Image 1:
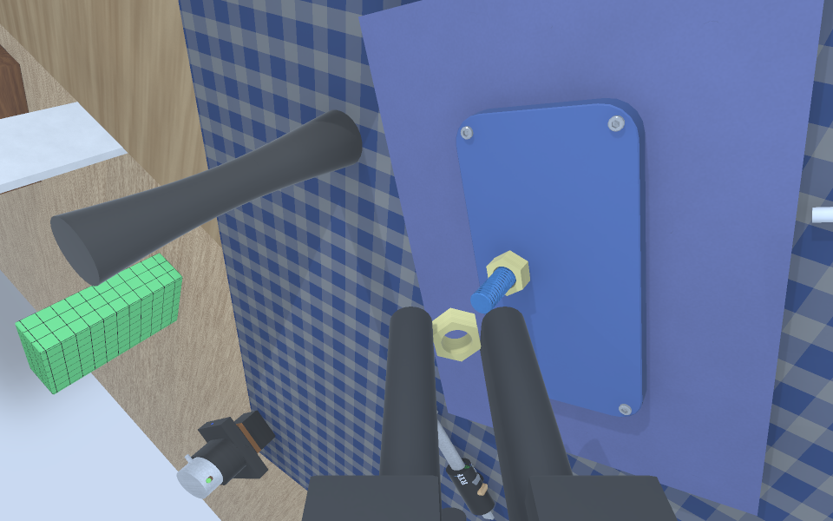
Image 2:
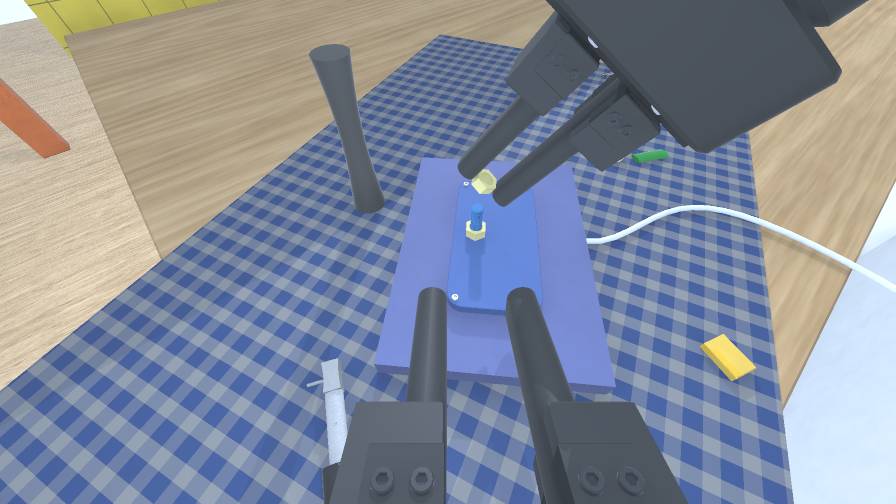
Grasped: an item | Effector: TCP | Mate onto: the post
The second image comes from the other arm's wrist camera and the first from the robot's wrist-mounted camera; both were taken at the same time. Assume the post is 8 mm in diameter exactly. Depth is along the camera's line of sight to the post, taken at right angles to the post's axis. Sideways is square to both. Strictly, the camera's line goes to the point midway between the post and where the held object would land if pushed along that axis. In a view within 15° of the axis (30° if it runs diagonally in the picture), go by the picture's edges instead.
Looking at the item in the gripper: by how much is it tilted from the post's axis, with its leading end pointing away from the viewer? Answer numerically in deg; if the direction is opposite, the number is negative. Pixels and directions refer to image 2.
6
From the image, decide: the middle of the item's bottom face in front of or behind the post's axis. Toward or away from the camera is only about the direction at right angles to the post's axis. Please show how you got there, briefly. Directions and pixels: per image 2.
Image 2: leading end at (480, 185), post at (477, 207)
Image 1: leading end at (455, 327), post at (480, 303)
Let g be the gap along the axis, d the offset away from image 2's camera, and s the offset to the right in image 2
s ≈ 0.6 mm
In image 2 it looks 13.4 mm out along the axis: 0.71 g + 0.7 d = 13.4
In image 1 it looks 10.1 mm out along the axis: 0.7 g - 0.54 d - 0.47 s = 10.1
Solving: g = 16.6 mm, d = 2.3 mm
=> behind
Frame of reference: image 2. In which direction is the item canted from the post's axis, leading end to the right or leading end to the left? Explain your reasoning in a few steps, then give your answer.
Leading end at (480, 185)
10 mm back along its center line: (491, 175)
If it were straight, that would be at (481, 171)
The difference has a component of 9.8 px to the right
At about 1.76 px/mm, that's 9.8 / 1.76 = 5.6 mm
Its back end leans asin(5.6 / 10) = 34° that way, so its leading end points to the left
=> left
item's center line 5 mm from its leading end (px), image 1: (456, 338)
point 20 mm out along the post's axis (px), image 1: (448, 339)
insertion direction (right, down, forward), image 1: [0.56, -0.45, 0.70]
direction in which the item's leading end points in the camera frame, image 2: [-0.53, 0.40, 0.75]
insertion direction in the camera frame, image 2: [0.01, 0.61, 0.79]
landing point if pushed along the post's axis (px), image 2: (478, 205)
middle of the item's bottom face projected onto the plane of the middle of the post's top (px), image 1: (481, 298)
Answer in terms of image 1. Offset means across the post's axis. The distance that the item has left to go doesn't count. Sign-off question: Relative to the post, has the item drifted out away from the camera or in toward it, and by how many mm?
In toward the camera, 2.1 mm
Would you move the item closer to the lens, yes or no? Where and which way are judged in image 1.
No
